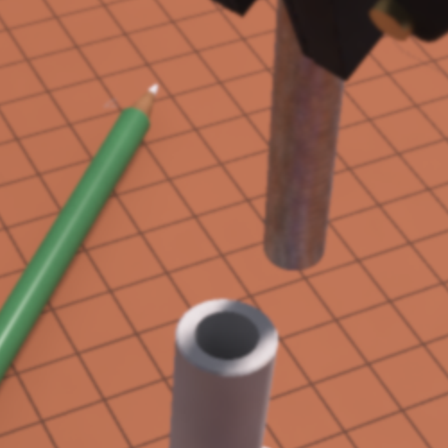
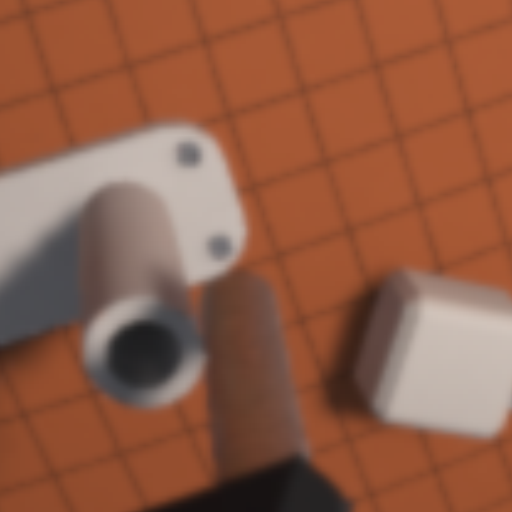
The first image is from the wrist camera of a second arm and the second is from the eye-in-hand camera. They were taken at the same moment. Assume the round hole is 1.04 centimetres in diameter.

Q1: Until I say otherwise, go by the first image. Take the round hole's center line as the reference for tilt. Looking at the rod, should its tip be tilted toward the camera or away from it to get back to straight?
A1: toward
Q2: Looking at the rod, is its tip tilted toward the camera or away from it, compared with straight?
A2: away
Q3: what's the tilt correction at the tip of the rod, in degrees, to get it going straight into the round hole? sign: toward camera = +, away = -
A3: +6°
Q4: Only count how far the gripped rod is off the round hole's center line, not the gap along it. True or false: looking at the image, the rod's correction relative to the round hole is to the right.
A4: False
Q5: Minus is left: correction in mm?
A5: -8.8 mm
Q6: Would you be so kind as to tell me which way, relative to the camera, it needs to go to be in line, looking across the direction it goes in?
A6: Toward the camera
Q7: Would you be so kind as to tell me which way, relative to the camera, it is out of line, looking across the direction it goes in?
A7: Away from the camera
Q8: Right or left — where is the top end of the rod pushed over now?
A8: It is pushed over to the left.
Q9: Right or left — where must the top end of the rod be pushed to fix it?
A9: It must be pushed to the right.
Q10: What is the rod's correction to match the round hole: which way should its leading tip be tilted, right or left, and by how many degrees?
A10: Left, 3 degrees
